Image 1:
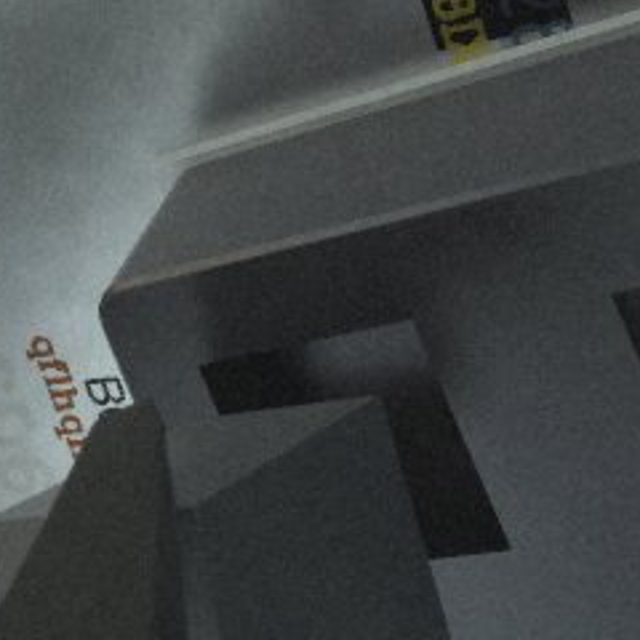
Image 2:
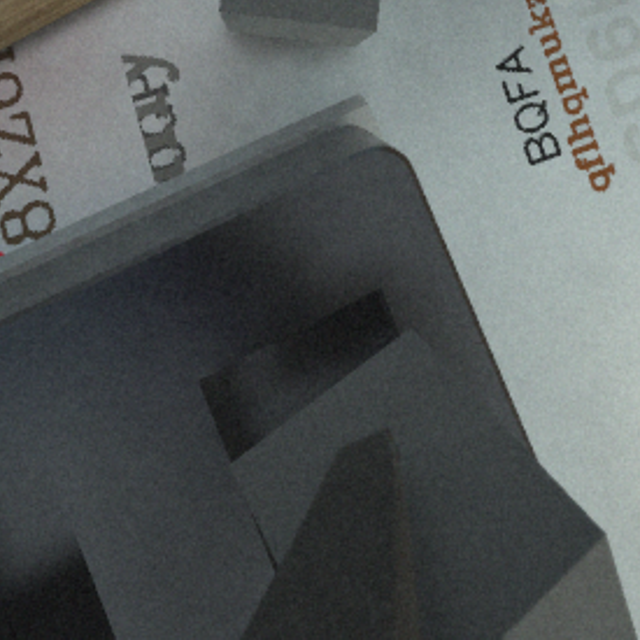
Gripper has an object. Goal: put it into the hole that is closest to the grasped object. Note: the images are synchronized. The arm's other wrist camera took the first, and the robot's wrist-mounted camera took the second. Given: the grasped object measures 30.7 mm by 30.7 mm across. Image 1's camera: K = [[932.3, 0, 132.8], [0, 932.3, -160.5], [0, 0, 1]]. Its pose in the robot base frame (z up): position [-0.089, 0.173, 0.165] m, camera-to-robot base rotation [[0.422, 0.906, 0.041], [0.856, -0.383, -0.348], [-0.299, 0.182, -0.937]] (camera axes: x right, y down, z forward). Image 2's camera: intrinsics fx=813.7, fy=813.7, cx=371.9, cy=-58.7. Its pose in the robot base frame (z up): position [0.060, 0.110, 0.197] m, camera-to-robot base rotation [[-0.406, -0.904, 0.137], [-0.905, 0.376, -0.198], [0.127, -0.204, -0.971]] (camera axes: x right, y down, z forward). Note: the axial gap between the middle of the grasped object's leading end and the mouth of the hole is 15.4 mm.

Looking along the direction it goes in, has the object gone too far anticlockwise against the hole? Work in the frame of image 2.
Yes
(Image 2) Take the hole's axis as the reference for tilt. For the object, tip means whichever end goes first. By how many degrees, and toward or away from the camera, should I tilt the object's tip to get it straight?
21.9 degrees, away from the camera.
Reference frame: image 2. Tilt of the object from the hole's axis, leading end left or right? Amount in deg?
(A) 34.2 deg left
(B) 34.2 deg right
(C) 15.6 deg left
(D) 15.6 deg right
C
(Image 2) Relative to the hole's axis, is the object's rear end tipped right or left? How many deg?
right, 15.6 deg
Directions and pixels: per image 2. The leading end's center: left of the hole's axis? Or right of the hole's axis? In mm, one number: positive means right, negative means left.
3
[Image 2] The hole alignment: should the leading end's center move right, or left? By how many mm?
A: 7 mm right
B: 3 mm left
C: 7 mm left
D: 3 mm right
B
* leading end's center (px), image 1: (314, 544)
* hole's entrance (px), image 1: (347, 453)
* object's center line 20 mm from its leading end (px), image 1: (225, 613)
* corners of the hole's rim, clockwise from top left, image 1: (197, 365), (412, 320), (512, 550), (287, 576)
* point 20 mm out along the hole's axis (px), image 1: (327, 572)
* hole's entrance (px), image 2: (330, 427)
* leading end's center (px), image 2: (357, 465)
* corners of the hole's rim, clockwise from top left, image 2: (197, 381), (380, 287), (458, 472), (276, 576)
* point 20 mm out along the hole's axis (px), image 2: (345, 491)
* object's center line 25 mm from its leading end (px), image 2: (454, 610)
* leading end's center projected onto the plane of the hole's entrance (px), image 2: (344, 419)
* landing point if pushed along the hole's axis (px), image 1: (330, 456)
